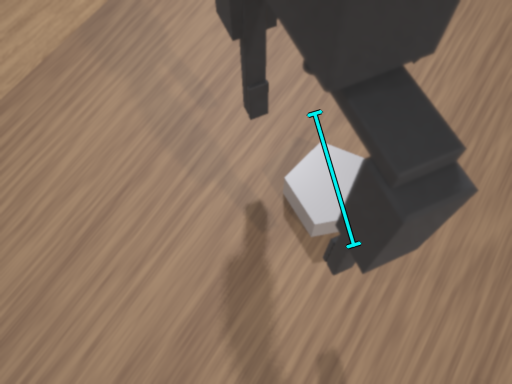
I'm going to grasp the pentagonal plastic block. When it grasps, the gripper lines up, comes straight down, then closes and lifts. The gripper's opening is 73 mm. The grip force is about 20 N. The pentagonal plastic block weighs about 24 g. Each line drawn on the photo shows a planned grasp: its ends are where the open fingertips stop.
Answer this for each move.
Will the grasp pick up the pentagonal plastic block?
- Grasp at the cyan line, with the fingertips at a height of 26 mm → No
